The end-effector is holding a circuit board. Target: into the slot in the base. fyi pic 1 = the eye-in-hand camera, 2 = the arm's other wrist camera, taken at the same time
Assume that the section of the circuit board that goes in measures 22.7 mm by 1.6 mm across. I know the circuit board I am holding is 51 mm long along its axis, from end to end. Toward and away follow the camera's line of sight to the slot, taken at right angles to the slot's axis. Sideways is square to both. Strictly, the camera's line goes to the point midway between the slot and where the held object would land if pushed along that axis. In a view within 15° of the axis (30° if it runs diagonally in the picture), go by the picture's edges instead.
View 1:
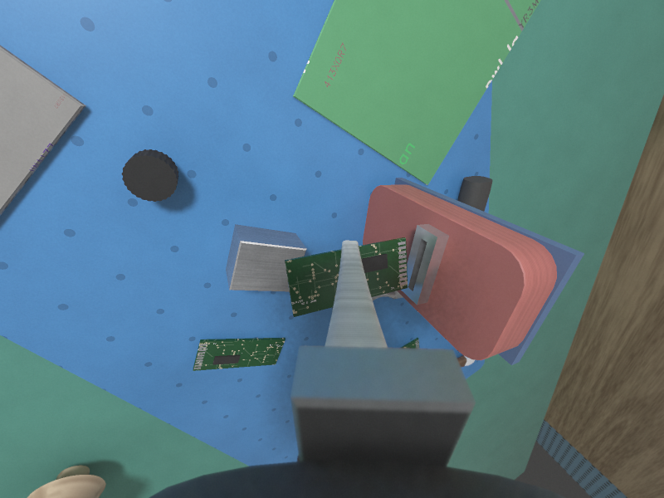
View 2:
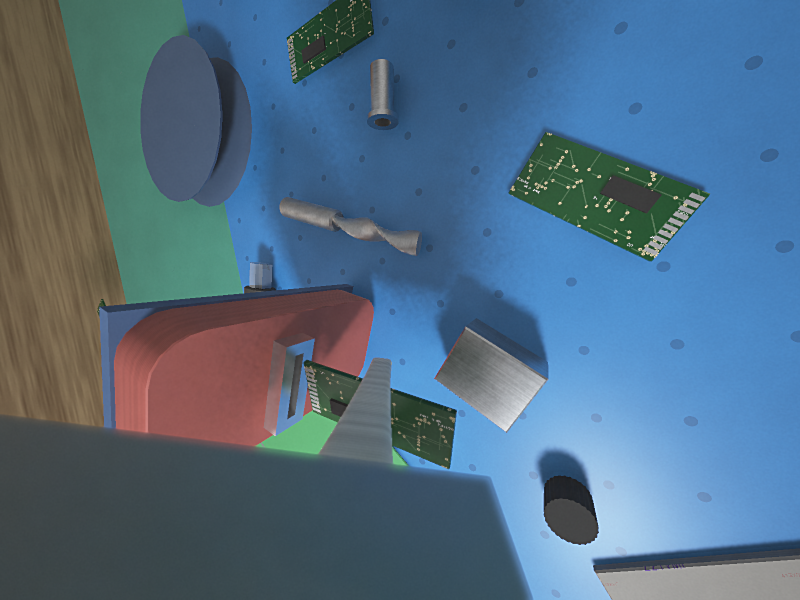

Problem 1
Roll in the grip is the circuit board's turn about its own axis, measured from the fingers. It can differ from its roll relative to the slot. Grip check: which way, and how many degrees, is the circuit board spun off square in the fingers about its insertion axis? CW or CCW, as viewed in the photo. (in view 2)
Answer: CCW 17°

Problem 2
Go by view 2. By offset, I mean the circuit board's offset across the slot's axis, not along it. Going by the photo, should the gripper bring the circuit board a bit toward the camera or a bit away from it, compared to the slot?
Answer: A bit toward the camera, 2.6 mm.

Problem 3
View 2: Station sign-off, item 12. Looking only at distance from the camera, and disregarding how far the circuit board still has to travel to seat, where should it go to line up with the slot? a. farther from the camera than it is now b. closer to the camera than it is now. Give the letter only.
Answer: b

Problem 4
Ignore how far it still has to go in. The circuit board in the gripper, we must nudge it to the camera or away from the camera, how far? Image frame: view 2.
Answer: To the camera, 2.6 mm.

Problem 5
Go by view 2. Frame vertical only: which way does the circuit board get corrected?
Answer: Toward the bottom

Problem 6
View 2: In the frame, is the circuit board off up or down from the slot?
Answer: up

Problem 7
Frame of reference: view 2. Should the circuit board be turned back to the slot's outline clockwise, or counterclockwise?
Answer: clockwise

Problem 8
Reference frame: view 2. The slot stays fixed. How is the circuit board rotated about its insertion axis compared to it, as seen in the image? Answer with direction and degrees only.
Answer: counterclockwise 17 degrees

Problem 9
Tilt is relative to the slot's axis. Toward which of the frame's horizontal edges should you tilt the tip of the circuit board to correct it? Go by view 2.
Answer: Toward the top edge

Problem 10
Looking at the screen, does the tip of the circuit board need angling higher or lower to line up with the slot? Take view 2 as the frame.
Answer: Higher
